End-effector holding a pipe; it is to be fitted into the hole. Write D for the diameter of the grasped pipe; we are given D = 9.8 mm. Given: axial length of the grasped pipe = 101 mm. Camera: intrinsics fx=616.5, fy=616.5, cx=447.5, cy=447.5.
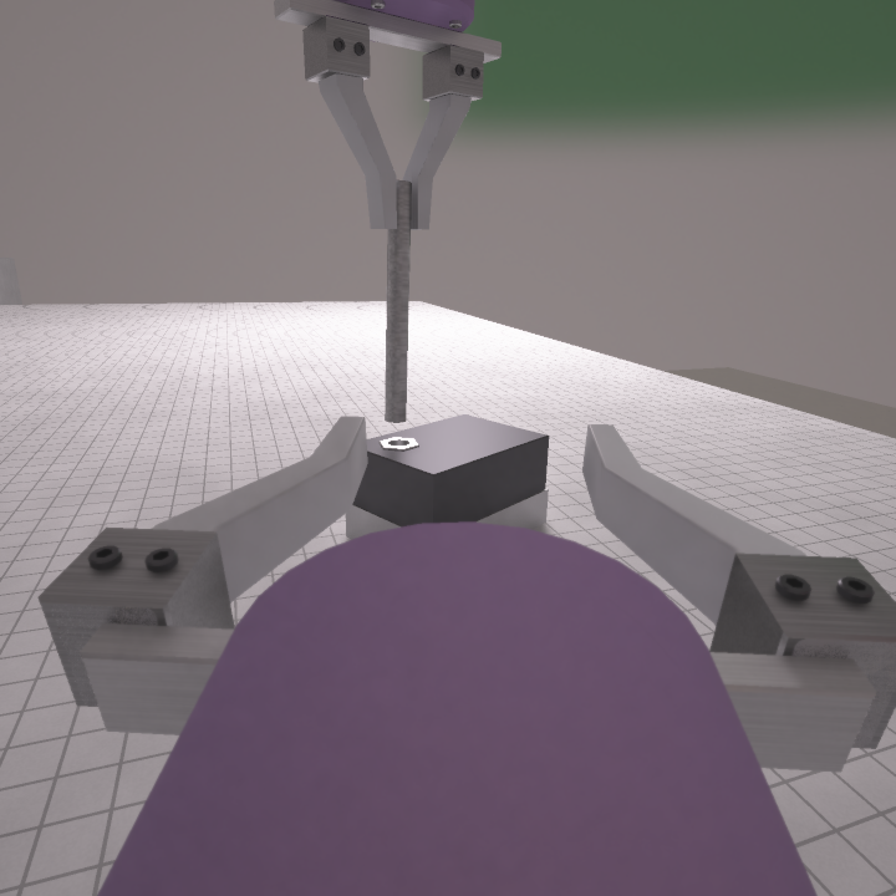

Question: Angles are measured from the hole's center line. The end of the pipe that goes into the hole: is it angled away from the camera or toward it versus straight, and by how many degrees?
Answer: Toward the camera, 3.1°

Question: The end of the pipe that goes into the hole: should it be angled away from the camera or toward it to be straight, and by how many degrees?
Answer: Away from the camera, 3.1°

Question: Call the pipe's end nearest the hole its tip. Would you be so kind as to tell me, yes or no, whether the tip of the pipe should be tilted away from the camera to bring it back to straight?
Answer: Yes

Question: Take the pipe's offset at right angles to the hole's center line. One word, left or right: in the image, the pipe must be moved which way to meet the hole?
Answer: right

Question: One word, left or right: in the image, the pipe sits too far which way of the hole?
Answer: left

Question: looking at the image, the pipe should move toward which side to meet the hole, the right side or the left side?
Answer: the right side

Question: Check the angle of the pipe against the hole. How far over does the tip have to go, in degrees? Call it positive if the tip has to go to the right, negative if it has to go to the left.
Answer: +1.5°

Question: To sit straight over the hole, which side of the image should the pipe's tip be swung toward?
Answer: Right

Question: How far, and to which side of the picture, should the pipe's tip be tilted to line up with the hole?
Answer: 1.5° to the right
